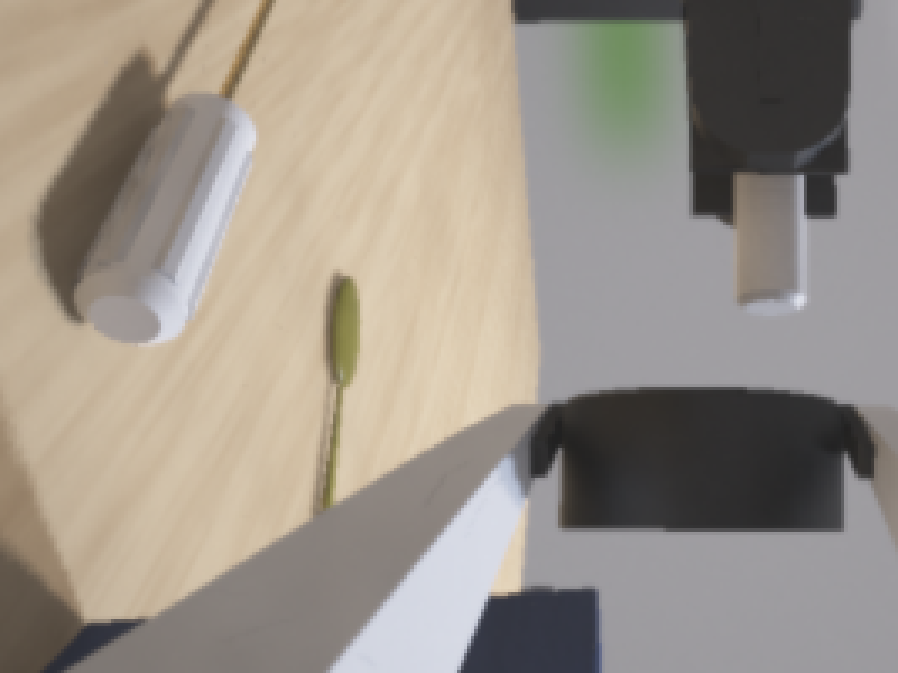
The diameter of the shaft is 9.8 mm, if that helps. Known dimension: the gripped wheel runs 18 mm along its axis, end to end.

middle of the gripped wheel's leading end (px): (703, 403)
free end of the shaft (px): (770, 308)
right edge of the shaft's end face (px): (797, 308)
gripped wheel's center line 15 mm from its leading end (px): (701, 510)
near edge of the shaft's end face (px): (771, 300)
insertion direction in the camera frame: [0.00, -0.97, 0.25]
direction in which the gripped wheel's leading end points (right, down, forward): [0.01, -0.99, 0.16]
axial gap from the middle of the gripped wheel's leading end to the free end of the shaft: 12.3 mm
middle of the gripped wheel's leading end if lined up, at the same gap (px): (771, 394)
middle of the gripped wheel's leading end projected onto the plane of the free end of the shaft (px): (703, 320)

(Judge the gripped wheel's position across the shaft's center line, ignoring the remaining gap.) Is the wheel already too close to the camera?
No

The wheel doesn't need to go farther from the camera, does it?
No, it doesn't.

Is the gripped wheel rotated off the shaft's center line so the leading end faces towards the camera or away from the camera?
towards

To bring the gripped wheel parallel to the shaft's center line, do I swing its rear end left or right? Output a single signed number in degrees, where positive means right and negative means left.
0
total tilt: 5°
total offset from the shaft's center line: 11.4 mm
